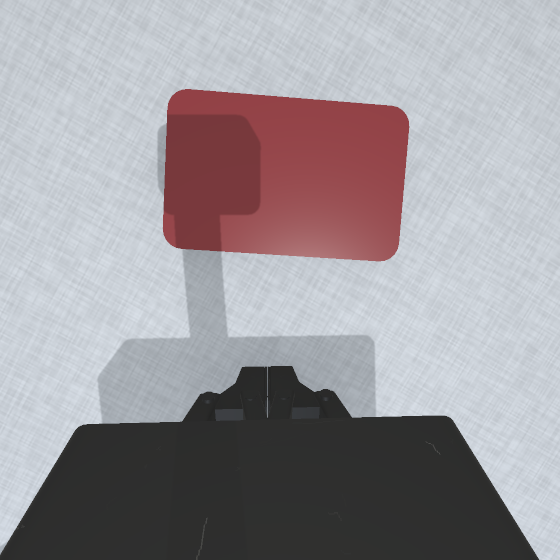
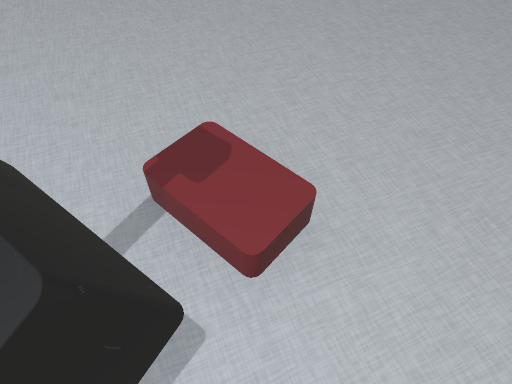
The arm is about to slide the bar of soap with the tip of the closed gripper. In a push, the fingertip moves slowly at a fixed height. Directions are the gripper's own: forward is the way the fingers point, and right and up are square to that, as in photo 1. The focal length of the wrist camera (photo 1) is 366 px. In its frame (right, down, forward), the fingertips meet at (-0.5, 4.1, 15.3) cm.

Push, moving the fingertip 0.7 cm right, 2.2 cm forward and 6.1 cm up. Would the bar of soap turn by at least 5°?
No
